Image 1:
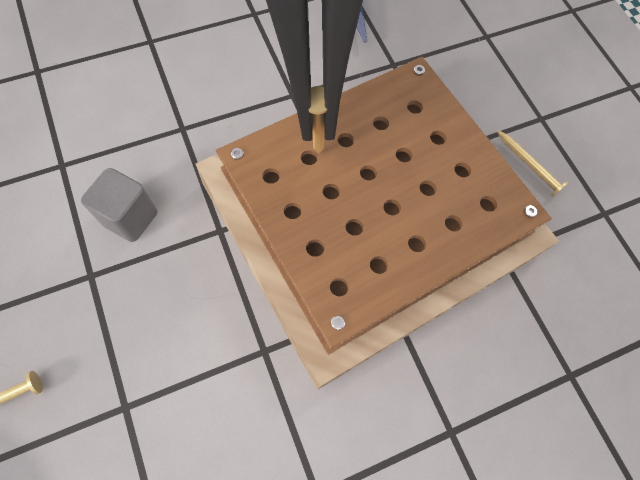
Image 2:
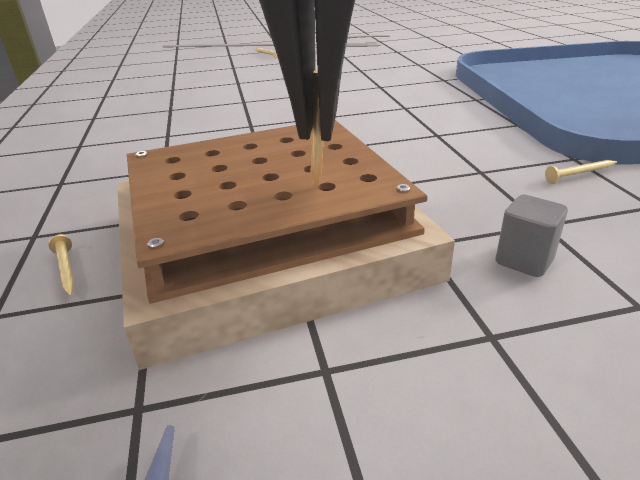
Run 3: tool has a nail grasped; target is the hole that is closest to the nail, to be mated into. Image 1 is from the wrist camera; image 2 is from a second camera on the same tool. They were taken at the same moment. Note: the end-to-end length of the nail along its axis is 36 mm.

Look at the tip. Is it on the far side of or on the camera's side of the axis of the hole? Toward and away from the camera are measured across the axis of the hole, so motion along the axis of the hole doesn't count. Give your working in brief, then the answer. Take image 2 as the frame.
Image 2: tip at (315, 188), hole at (326, 186)
Image 1: tip at (319, 152), hole at (309, 157)
Let g be the gap along the axis, d the offset away from image 2's camera, and s the offset to the right in image 2
s ≈ -3.6 mm
In image 2 it looks -0.4 mm out along the axis: 0.89 g + 0.46 d + 0.01 s = -0.4
In image 1 it looks 1.8 mm out along the axis: 0.51 g - 0.83 d - 0.2 s = 1.8
Solving: g = 0.2 mm, d = -1.2 mm
Answer: camera's side
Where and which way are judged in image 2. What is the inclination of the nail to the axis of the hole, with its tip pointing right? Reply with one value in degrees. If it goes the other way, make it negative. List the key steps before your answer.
Tip at (315, 188)
20 mm back along its center line: (318, 125)
If it were straight, that would be at (312, 128)
The difference has a component of 5.9 px right
At about 3.36 px/mm, that's 5.9 / 3.36 = 1.8 mm
Its upper end leans asin(1.8 / 20) = 5° that way, so its tip points left
Answer: -5
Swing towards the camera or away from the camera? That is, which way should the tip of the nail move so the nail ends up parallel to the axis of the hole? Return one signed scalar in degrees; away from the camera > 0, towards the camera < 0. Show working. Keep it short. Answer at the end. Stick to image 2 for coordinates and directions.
If it were straight, the nail would be seen about 63° from end-on
It's seen about 70° from end-on
Its upper end leans 70 - 63 = 7° away from the camera, so its tip points towards the camera
Answer: 7
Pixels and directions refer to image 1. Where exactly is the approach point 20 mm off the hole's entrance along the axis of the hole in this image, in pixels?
(311, 123)
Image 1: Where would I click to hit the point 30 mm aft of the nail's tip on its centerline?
(317, 109)
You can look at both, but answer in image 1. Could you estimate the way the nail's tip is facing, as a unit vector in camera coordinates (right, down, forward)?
[0.01, 0.23, 0.97]
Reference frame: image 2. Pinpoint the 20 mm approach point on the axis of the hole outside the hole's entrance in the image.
(324, 126)
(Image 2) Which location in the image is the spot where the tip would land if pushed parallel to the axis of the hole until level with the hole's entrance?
(315, 188)
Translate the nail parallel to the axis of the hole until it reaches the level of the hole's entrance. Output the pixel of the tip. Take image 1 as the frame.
(319, 153)
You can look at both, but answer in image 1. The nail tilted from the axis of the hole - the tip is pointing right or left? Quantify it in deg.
right, 3 degrees
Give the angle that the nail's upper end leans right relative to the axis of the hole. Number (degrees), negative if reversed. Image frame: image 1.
-3
